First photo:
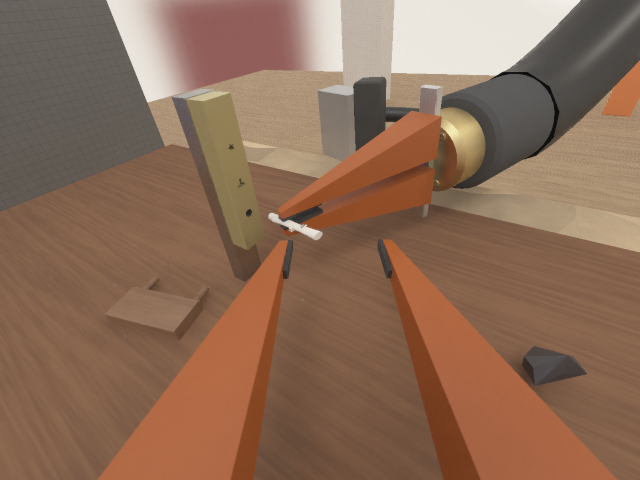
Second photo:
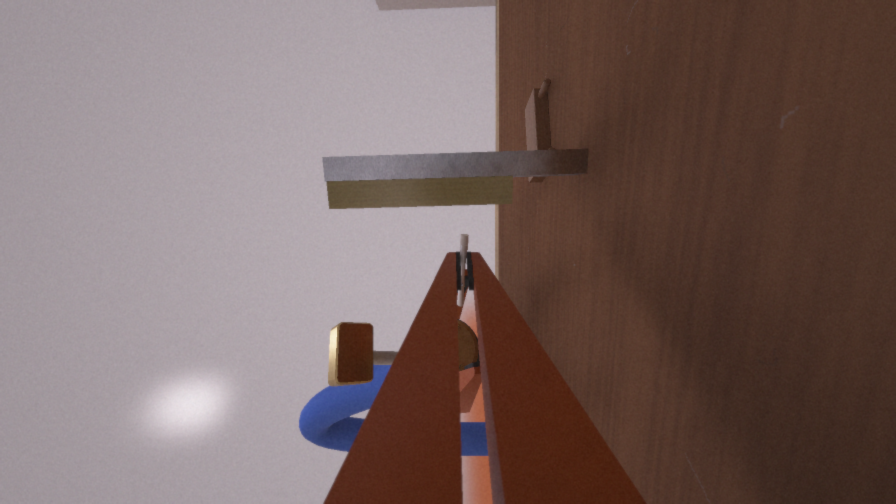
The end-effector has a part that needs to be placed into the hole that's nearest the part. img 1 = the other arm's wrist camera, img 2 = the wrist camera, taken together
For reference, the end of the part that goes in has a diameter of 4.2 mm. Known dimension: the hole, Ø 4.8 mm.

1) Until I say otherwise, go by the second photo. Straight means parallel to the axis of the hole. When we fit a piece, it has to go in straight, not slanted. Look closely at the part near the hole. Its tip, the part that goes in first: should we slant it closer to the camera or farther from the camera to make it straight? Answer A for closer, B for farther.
B
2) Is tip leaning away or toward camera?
toward
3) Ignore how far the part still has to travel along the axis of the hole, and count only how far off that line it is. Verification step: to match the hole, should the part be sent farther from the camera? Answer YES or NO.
YES
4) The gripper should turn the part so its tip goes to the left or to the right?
So the tip goes to the left.
